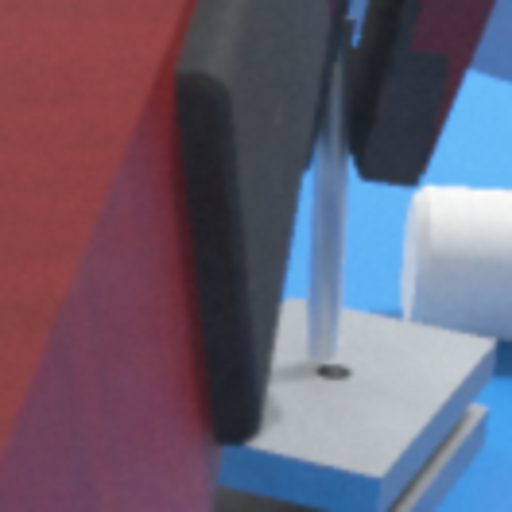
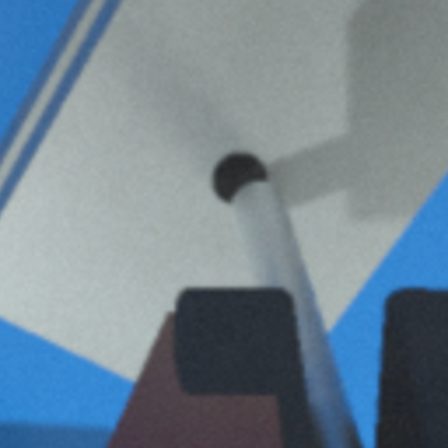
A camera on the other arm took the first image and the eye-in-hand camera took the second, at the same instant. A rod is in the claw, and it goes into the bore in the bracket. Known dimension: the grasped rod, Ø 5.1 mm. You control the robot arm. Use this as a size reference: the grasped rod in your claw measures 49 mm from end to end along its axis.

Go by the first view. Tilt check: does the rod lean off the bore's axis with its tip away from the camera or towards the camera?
Towards

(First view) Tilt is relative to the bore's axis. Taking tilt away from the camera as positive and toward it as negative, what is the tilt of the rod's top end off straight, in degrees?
+6°

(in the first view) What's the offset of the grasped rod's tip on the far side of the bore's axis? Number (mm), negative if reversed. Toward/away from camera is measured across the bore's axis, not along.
1.5

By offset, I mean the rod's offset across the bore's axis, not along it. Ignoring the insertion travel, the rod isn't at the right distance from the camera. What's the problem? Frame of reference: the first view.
It's too far from the camera.

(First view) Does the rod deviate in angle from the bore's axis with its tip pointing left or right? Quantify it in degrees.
2° right

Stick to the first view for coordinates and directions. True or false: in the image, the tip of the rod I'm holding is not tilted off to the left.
True
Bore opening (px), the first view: (333, 372)
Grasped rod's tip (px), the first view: (322, 354)
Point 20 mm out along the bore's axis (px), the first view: (345, 240)
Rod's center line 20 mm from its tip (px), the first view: (328, 219)
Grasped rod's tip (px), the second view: (258, 206)
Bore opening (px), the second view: (239, 179)
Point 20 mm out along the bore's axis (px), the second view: (272, 278)
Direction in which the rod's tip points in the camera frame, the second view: [-0.15, -0.72, 0.68]
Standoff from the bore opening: 1.9 mm
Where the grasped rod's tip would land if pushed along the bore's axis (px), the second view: (255, 197)
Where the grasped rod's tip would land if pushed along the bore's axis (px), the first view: (321, 366)

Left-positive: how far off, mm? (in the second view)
-0.8 mm
